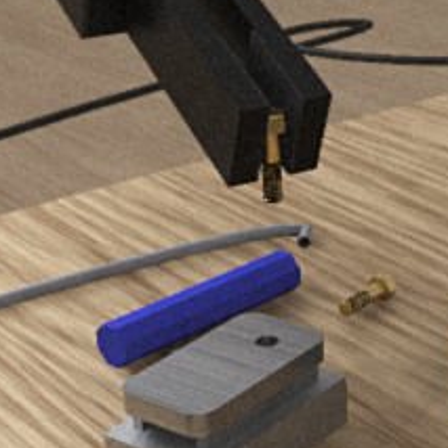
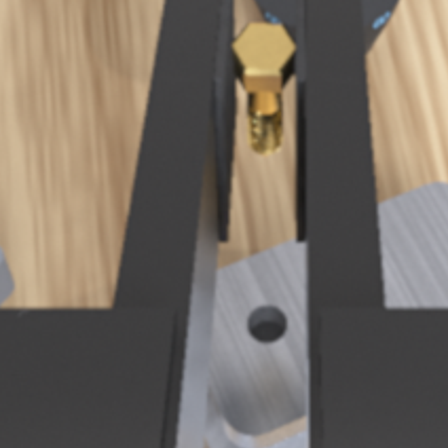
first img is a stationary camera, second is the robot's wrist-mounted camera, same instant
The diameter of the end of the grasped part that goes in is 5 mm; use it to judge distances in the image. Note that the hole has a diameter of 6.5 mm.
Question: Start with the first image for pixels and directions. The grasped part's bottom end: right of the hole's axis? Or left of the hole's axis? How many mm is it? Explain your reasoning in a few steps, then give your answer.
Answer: Tip at (273, 200), hole at (266, 341)
Gap along the axis ≈ 42.0 mm
Pushed straight in, it lands at (281, 354)
Its miss has a component of 13.9 px right
Scale that way ≈ 3.91 px/mm
Offset = 13.9 / 3.91 = 3.6 mm
=> right, 3.6 mm
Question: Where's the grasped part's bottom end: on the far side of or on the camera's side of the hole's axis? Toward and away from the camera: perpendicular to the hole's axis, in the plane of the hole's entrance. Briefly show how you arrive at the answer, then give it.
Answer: The first image: tip at (273, 200), hole at (266, 341)
The second image: tip at (265, 140), hole at (267, 324)
Let g be the gap along the axis, d the offset away from the first image's camera, and s the offset to the right in the first image
s ≈ 3.5 mm
In the first image it looks 33.9 mm out along the axis: 0.89 g + 0.46 d = 33.9
In the second image it looks 24.5 mm out along the axis: 0.4 g - 0.81 d + 0.43 s = 24.5
Solving: g = 42.0 mm, d = -7.6 mm
=> camera's side
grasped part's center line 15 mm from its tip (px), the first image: (270, 141)
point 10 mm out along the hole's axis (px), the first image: (264, 306)
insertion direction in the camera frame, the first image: [0.01, 0.89, 0.45]
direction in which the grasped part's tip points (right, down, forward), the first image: [0.01, 0.89, 0.45]
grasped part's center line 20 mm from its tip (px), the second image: (264, 58)
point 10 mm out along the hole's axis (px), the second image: (266, 297)
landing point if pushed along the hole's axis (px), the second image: (268, 274)
